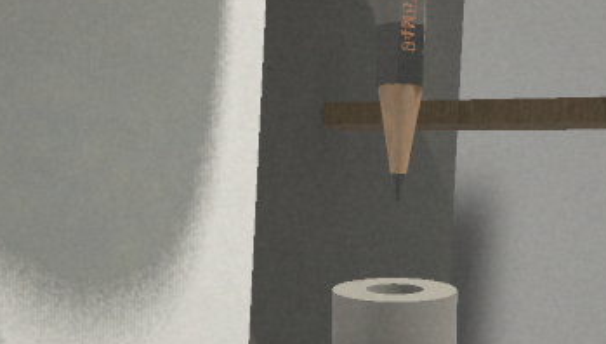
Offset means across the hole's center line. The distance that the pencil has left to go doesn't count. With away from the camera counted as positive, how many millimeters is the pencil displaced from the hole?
4 mm
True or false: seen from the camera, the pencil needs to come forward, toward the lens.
True
